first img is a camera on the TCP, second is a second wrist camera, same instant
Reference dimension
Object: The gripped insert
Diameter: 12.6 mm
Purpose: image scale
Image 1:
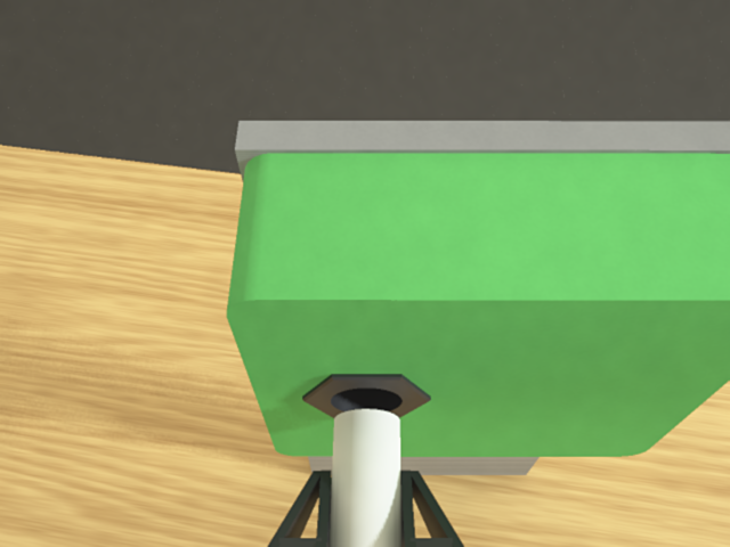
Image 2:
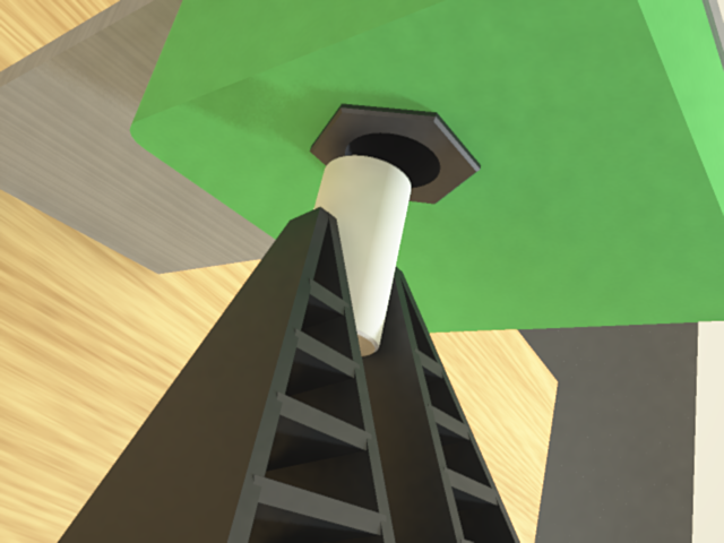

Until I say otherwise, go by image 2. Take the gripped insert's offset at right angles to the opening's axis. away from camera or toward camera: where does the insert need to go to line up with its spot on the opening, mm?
toward camera, 3 mm
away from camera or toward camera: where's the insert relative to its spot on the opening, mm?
away from camera, 3 mm
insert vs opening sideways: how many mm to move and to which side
3 mm, right
